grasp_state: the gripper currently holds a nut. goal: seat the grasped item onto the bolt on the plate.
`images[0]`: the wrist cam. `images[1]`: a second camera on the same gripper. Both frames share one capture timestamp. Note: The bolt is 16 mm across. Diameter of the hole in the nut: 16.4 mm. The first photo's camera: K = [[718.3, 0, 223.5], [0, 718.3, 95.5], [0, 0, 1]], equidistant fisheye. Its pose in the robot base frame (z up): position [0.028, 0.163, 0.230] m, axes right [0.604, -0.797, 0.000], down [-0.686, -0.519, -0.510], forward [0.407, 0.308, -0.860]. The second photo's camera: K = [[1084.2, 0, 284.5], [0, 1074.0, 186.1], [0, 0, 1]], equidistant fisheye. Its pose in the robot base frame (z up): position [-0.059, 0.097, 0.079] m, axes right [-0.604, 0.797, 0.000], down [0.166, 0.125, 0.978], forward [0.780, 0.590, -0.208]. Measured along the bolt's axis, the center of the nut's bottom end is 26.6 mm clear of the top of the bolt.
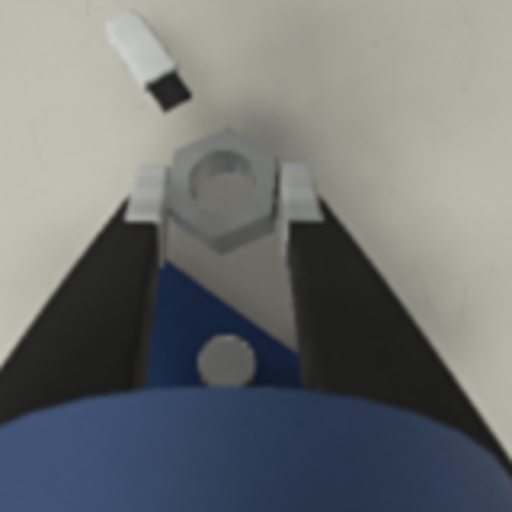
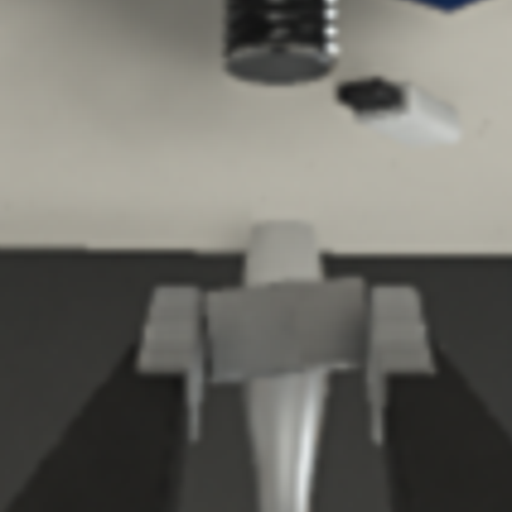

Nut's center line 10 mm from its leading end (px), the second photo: (285, 350)
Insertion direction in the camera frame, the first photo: [0.00, 0.51, 0.86]

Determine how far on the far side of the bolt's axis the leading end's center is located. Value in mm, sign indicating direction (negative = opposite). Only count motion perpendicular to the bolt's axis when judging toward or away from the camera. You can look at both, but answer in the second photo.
37

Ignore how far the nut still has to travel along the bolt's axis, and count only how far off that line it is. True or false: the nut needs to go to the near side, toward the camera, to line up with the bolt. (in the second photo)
True
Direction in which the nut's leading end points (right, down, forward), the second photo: [-0.11, -0.97, 0.21]
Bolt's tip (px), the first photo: (226, 362)
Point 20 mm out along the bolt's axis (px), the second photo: (279, 212)
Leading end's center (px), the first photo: (227, 201)
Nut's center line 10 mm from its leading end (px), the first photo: (223, 186)

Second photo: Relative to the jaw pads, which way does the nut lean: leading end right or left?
Left
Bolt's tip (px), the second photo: (279, 70)
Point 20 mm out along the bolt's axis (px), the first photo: (227, 349)

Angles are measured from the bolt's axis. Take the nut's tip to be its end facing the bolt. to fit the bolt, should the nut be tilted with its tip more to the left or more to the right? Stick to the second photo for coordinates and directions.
right

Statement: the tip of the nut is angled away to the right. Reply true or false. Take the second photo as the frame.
false
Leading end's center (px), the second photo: (278, 291)
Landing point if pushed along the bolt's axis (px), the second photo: (279, 137)
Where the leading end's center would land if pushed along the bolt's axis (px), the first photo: (227, 236)
